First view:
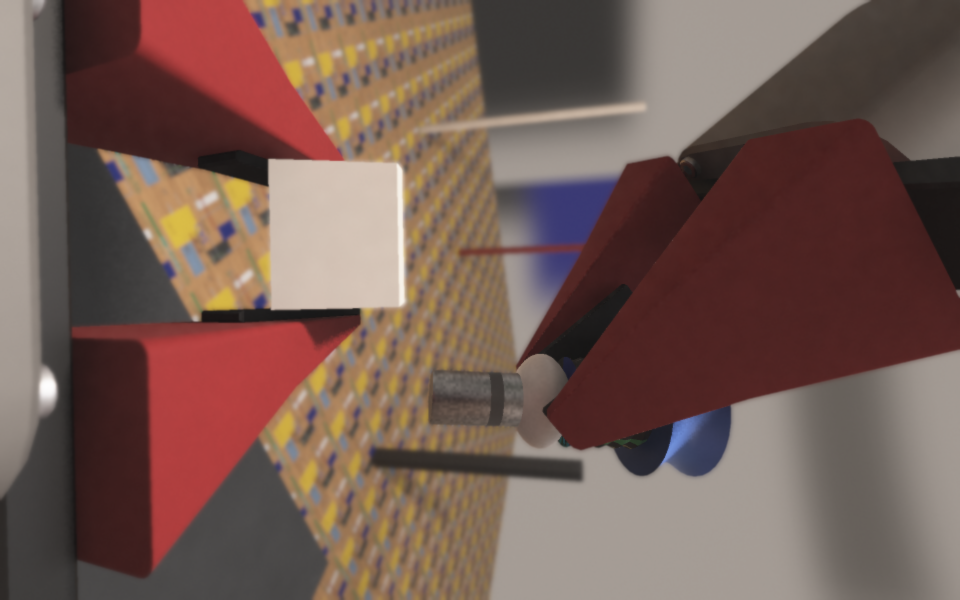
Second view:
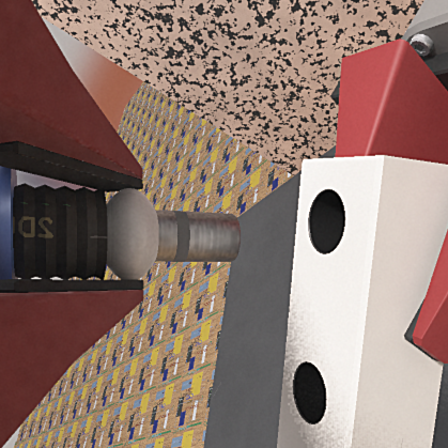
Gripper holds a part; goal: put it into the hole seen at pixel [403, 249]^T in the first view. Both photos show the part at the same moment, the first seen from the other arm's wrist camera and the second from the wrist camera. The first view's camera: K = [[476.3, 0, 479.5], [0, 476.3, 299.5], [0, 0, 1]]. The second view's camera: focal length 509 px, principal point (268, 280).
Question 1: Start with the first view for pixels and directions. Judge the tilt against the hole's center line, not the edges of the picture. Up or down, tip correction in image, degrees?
Down 5°
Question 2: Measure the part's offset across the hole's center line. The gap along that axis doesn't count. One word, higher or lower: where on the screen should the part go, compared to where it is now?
higher
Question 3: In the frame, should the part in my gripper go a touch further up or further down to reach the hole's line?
up
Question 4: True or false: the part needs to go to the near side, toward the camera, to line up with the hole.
True
